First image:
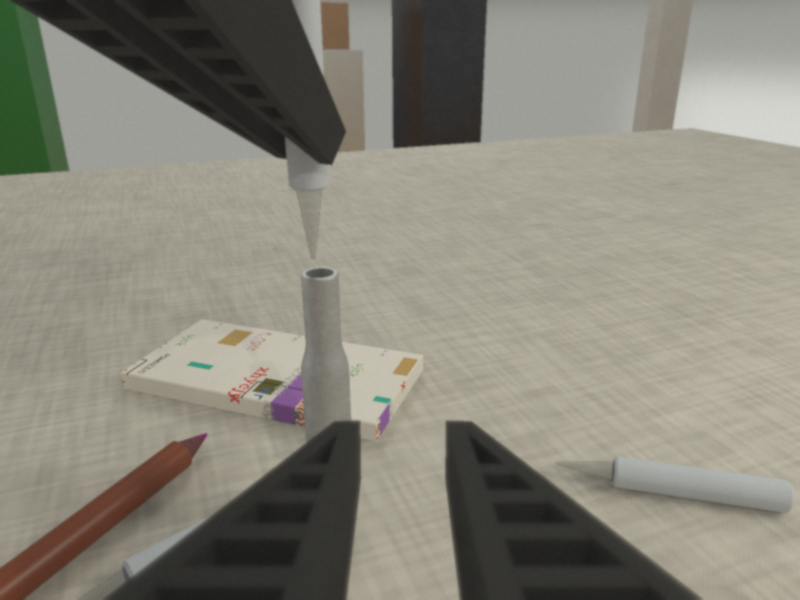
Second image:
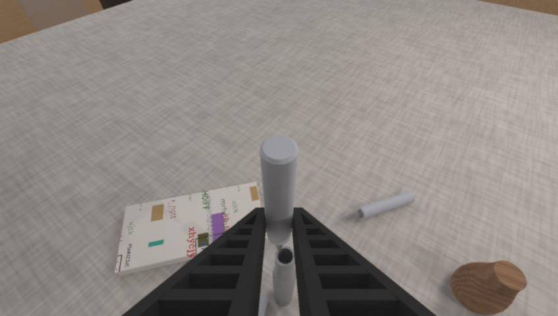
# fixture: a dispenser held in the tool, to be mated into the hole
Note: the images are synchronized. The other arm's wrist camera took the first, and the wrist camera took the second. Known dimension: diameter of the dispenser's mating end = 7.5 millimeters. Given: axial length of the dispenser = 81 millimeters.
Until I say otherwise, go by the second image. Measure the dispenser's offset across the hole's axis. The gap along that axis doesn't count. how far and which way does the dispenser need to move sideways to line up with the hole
3 mm right
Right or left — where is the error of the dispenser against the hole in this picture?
Left
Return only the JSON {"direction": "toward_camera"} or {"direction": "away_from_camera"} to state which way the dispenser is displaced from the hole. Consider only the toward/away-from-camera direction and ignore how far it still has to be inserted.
{"direction": "away_from_camera"}
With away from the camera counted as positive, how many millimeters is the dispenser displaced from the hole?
1 mm
